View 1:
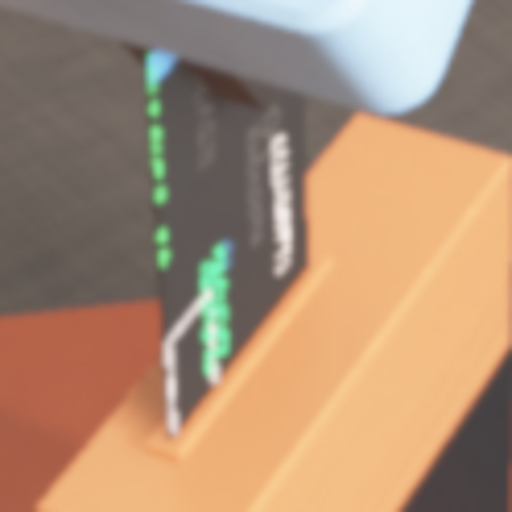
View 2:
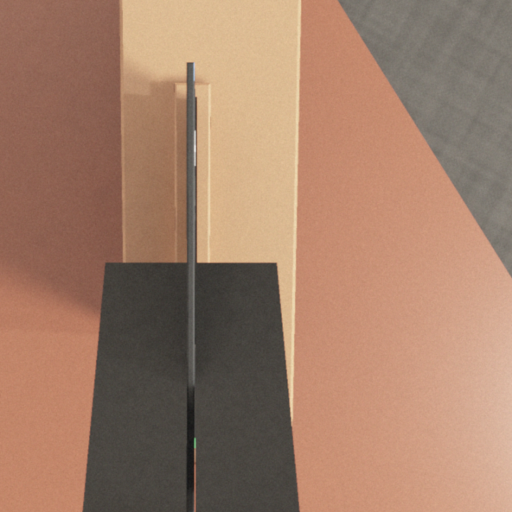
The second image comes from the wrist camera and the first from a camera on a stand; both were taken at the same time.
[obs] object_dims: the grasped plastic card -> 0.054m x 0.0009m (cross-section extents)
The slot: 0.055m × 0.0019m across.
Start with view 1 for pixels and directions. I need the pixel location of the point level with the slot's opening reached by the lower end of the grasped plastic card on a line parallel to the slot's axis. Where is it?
(241, 347)
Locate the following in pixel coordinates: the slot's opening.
(241, 346)
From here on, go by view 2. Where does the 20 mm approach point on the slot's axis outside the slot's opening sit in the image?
(192, 244)
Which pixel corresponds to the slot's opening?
(192, 234)
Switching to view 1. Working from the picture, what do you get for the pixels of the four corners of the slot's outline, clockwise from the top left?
(303, 260), (312, 263), (174, 439), (165, 436)
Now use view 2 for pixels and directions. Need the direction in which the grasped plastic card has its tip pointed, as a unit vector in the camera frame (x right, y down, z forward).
[0.01, -0.18, 0.98]
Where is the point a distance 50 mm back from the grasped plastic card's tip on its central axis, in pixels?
(192, 266)
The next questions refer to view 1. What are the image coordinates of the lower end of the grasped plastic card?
(241, 346)
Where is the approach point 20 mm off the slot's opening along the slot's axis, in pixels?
(238, 264)
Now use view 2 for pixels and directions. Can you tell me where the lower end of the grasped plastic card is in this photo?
(193, 235)
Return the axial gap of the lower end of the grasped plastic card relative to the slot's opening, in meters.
0.0002 m
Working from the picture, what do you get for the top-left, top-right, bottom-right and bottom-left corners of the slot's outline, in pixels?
(187, 98), (197, 98), (196, 363), (187, 363)
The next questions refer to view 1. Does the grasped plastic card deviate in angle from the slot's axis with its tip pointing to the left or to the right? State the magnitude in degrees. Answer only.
right, 0.4 degrees
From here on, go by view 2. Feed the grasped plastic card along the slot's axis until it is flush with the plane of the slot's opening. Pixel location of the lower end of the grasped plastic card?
(193, 235)
